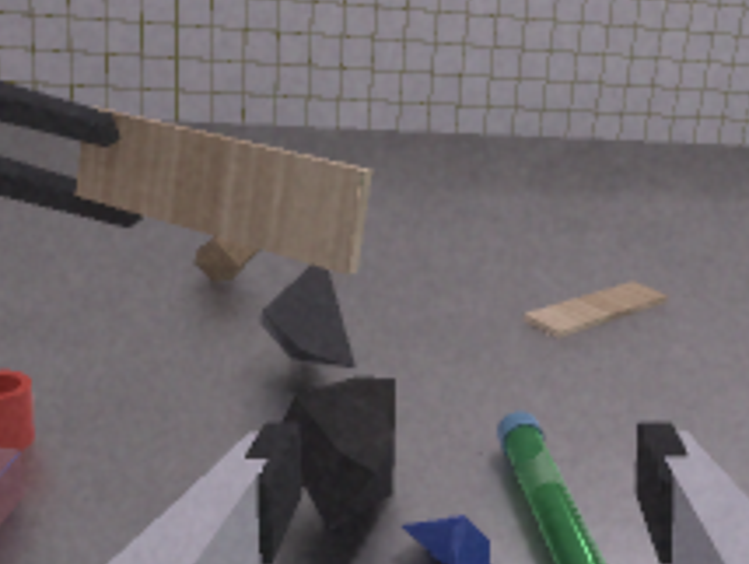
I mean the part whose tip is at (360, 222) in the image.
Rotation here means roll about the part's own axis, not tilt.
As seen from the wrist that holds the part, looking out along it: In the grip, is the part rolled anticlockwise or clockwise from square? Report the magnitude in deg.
28.1° anticlockwise
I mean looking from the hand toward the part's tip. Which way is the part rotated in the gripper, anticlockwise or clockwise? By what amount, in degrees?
28.1° anticlockwise
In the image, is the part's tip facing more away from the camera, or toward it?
toward
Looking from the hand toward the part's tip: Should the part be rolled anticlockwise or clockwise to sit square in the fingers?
clockwise
